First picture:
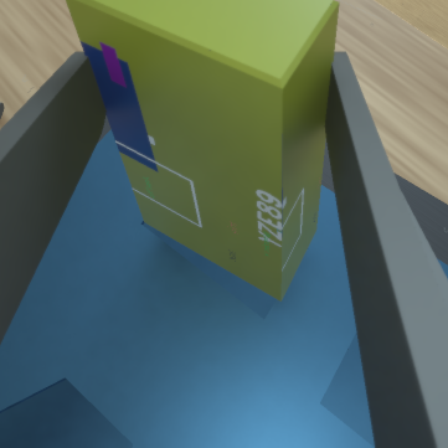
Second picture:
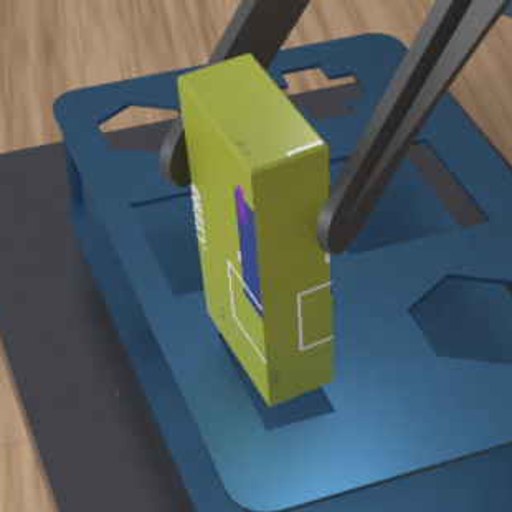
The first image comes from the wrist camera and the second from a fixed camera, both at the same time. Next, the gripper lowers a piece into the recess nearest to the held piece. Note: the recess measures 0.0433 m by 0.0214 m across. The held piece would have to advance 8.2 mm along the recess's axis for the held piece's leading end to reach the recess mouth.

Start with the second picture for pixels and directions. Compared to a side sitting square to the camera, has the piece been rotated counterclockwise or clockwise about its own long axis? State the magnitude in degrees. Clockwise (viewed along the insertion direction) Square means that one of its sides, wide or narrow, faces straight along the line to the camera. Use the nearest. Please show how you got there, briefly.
Across its tip, its midline runs from (240, 359) to (297, 336)
Square to the camera, that would run from (237, 349) to (300, 345)
So it's rolled about 23° counterclockwise
Answer: 23 degrees counterclockwise
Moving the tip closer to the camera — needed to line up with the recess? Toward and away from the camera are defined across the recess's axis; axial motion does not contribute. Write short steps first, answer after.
The second picture: tip at (269, 347), recess at (274, 371)
The first picture: tip at (230, 227), recess at (223, 235)
Let g be the gap along the axis, d the offset away from the second picture's camera, and s the offset to the right in the second picture
s ≈ -1.6 mm
In the second picture it looks 7.2 mm out along the axis: 0.71 g + 0.7 d = 7.2
In the first picture it looks 1.6 mm out along the axis: 0.33 g - 0.88 d - 0.35 s = 1.6
Solving: g = 8.3 mm, d = 1.9 mm
Answer: yes
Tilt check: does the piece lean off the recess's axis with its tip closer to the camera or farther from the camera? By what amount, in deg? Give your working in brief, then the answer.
Tip at (269, 347)
50 mm back along its center line: (259, 221)
If it were straight, that would be at (267, 211)
The difference has a component of 9.3 px closer to the camera
At about 2.33 px/mm, that's 9.3 / 2.33 = 4.0 mm
Its upper end leans asin(4.0 / 50) = 5° that way, so its tip points farther from the camera
Answer: 5 degrees farther
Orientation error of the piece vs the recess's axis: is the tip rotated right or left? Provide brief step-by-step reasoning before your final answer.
Tip at (269, 347)
50 mm back along its center line: (259, 221)
If it were straight, that would be at (267, 211)
The difference has a component of 8.6 px left
At about 3.77 px/mm, that's 8.6 / 3.77 = 2.3 mm
Its upper end leans asin(2.3 / 50) = 3° that way, so its tip points right
Answer: right
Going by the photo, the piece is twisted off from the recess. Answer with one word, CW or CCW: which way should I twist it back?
CW
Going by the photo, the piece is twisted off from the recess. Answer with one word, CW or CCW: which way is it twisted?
CCW
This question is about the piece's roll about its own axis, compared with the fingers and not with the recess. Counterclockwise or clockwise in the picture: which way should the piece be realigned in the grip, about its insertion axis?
counterclockwise
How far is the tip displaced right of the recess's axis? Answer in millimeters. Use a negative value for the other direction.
-1.6
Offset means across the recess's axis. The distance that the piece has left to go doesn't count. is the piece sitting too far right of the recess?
no
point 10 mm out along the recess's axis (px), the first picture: (220, 222)
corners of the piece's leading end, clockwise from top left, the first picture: (188, 167), (312, 232), (279, 298), (148, 222)
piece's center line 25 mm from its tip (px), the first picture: (223, 180)
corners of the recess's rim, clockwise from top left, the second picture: (217, 334), (282, 317), (335, 411), (266, 430)
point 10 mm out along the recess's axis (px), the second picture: (274, 347)
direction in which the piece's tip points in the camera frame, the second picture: [0.02, 0.63, 0.77]
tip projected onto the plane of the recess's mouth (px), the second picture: (269, 367)
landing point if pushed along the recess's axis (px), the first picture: (231, 237)
